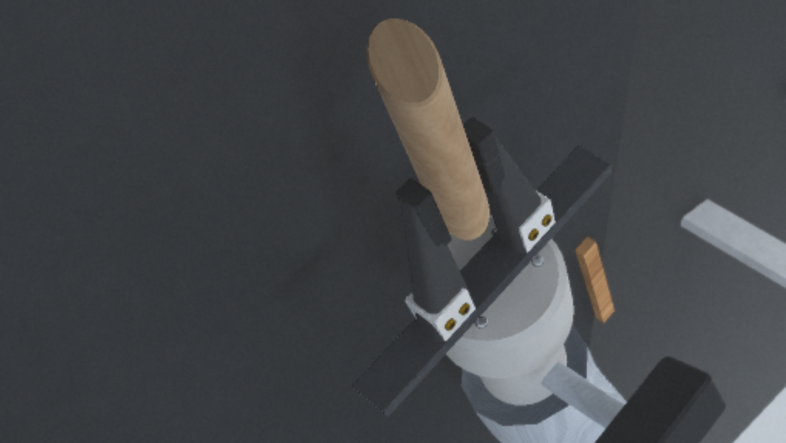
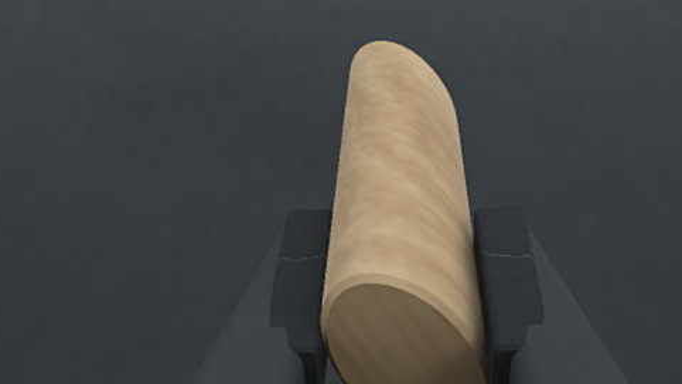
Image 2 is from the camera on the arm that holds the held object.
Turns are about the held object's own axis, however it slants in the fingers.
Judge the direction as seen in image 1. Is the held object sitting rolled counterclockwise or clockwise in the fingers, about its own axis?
Clockwise

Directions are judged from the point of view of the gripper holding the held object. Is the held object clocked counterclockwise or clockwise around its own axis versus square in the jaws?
Counterclockwise

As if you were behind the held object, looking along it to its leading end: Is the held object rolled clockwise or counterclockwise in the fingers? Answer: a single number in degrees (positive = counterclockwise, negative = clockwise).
27

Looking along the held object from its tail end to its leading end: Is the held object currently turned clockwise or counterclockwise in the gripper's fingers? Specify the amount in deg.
Counterclockwise, 27 degrees

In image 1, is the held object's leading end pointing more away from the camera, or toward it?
Toward
